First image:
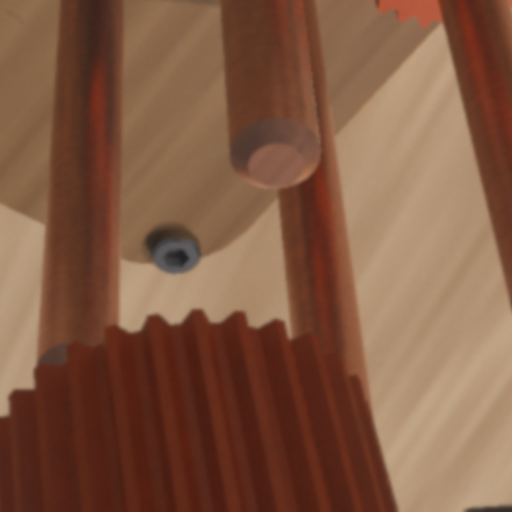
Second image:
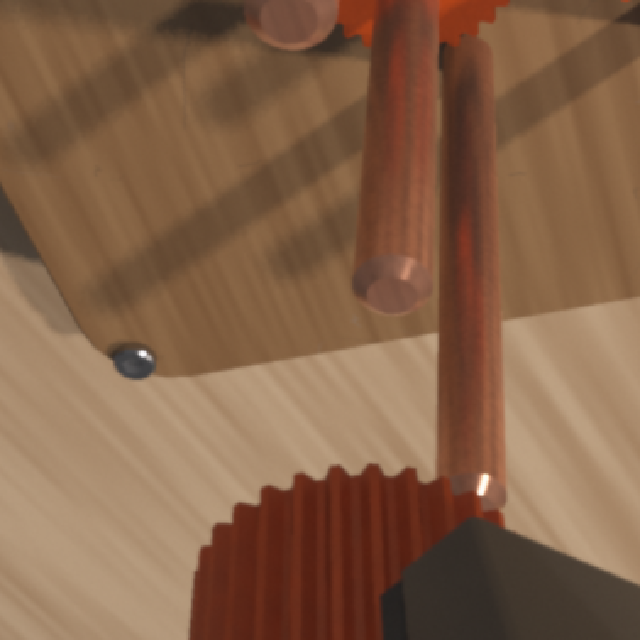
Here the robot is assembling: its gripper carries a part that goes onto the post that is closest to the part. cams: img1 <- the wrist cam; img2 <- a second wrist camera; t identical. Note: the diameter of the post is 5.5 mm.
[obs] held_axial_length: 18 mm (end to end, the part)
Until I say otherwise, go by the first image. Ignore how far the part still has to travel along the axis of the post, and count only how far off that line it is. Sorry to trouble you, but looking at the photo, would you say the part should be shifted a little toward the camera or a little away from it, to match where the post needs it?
toward

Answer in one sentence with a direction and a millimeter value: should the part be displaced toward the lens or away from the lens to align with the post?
It should be displaced 3.1 mm toward the lens.

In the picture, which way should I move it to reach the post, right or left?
right

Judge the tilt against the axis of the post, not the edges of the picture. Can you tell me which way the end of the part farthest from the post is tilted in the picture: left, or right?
Right
